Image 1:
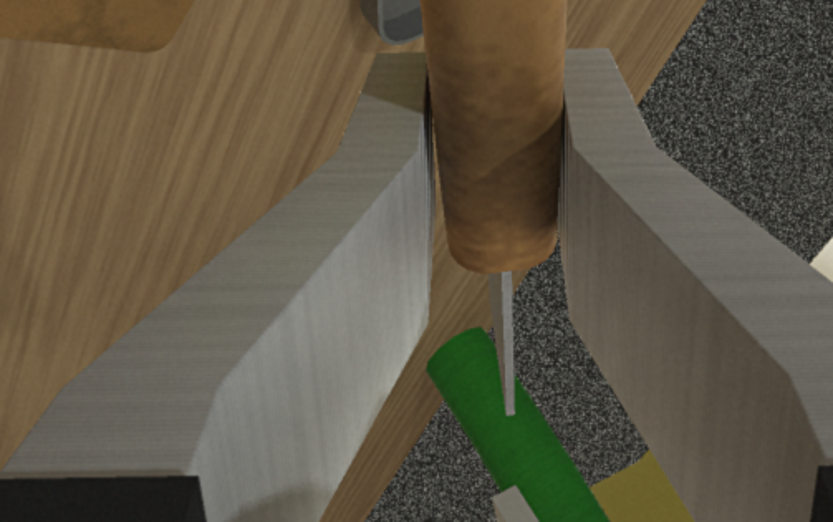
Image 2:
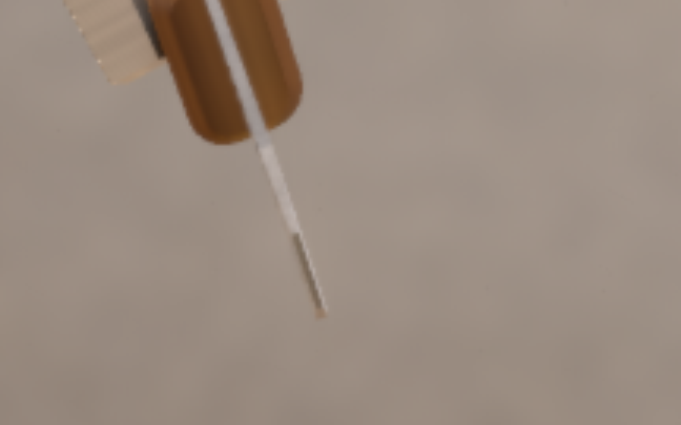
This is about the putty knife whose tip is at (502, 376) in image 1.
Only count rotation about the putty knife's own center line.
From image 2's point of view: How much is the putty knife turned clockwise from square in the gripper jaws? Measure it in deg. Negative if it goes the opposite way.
7
